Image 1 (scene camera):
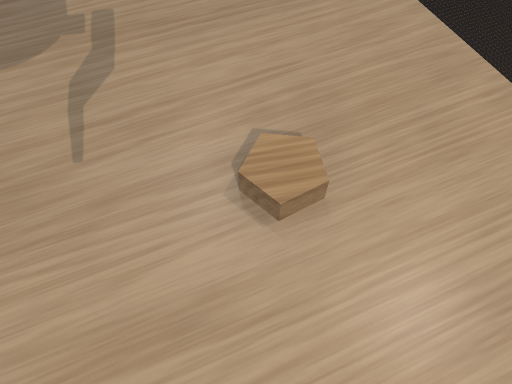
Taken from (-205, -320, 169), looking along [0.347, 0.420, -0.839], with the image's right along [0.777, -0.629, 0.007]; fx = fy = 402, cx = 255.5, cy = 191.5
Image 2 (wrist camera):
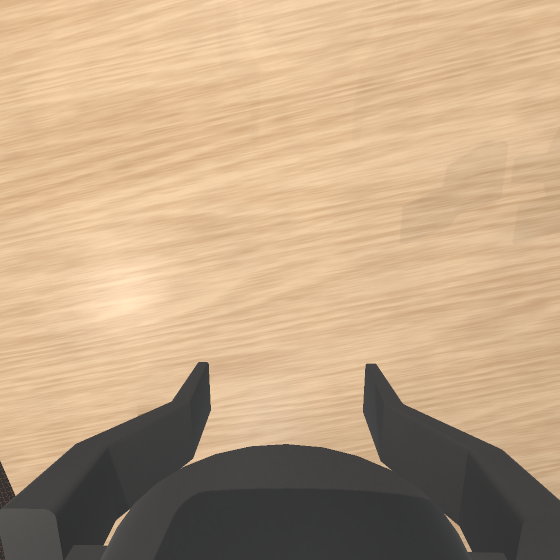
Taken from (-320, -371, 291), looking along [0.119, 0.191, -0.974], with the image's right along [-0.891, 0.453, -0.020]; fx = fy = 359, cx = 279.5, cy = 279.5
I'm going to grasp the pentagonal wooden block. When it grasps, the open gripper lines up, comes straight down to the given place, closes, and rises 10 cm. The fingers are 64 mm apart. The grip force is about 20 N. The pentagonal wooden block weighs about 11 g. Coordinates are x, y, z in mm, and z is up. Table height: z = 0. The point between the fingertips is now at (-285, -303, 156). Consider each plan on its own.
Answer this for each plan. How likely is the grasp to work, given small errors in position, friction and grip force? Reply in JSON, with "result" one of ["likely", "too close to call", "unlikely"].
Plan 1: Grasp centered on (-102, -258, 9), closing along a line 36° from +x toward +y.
{"result": "unlikely"}
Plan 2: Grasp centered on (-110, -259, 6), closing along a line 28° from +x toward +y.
{"result": "unlikely"}
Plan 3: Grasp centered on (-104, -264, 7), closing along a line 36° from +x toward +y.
{"result": "unlikely"}
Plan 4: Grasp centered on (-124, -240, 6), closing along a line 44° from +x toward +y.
{"result": "likely"}
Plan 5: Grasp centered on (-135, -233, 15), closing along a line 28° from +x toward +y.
{"result": "too close to call"}
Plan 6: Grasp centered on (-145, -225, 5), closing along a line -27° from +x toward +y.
{"result": "unlikely"}
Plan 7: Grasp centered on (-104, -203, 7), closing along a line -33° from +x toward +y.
{"result": "unlikely"}
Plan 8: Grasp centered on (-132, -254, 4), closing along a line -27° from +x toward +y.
{"result": "likely"}
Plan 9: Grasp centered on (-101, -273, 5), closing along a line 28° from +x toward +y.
{"result": "unlikely"}
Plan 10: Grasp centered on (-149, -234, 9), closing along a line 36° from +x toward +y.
{"result": "unlikely"}
